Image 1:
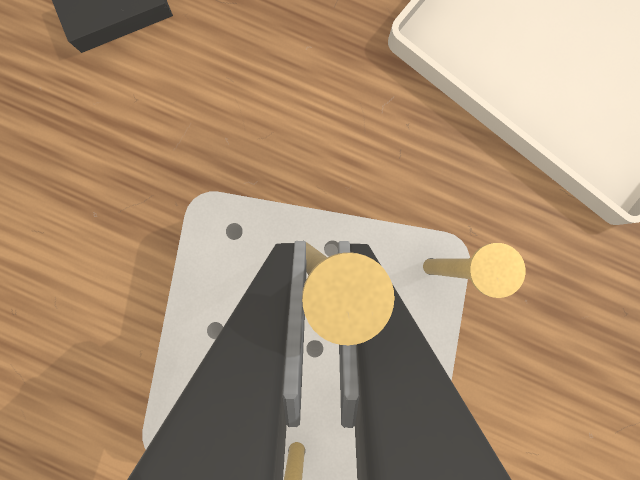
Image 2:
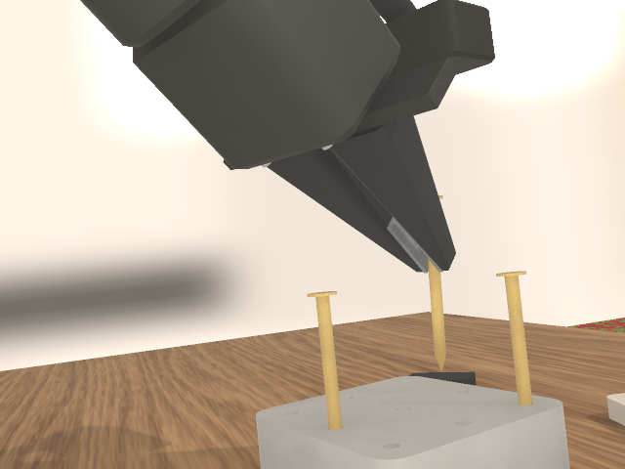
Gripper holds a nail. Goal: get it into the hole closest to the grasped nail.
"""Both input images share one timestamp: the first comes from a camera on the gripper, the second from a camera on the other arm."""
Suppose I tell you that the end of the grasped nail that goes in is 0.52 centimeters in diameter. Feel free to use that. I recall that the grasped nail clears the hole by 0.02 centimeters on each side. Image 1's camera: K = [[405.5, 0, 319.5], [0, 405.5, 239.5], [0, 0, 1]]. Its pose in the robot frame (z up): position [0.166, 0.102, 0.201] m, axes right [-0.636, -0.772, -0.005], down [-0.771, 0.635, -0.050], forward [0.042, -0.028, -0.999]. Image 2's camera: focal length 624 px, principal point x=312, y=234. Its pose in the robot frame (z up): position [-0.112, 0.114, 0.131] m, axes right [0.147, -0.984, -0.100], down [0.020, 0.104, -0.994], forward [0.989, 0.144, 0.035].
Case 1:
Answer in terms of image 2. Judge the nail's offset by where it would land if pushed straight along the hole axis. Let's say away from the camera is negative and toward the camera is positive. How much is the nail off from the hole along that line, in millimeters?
-6.0 mm
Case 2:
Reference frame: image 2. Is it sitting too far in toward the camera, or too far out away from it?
Too far out away from it
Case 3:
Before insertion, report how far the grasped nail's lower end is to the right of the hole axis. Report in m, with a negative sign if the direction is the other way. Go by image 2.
-0.0081
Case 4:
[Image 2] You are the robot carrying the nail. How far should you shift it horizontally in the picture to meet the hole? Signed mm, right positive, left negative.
+8.1 mm
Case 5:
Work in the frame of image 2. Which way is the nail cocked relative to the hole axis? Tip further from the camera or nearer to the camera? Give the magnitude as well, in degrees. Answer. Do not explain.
further, 9°
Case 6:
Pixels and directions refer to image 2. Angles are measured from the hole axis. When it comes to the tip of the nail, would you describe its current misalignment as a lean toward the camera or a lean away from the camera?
Away
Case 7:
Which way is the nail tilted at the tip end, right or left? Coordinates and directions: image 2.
Left
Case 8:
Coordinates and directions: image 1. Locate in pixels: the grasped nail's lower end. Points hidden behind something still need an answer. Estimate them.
x=300, y=248
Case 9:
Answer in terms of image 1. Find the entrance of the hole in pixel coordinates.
x=332, y=248
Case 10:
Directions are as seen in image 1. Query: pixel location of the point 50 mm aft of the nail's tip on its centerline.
x=320, y=269
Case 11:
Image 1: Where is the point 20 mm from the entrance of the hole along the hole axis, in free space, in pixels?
x=334, y=246
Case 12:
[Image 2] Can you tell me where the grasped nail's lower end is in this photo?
x=441, y=370
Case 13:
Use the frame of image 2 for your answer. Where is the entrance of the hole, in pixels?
x=462, y=392
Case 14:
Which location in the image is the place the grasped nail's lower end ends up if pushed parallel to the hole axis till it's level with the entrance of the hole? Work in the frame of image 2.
x=443, y=390
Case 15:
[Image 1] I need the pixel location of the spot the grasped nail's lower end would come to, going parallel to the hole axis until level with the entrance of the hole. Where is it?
x=302, y=248
